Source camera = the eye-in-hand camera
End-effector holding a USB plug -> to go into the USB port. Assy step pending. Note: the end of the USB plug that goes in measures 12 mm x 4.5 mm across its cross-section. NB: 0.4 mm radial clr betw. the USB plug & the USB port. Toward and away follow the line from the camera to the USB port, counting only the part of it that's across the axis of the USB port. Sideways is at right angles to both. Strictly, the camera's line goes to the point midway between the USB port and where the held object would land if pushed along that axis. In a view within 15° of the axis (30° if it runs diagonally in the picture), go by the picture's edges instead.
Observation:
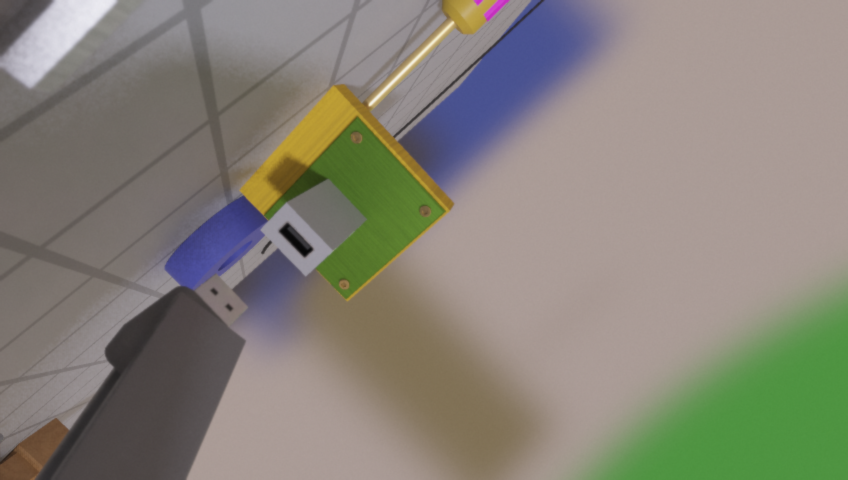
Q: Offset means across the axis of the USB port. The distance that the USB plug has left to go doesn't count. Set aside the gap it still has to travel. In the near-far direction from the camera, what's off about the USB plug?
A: It's too near the camera.
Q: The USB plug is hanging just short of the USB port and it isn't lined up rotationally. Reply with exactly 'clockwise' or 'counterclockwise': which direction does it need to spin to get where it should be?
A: counterclockwise
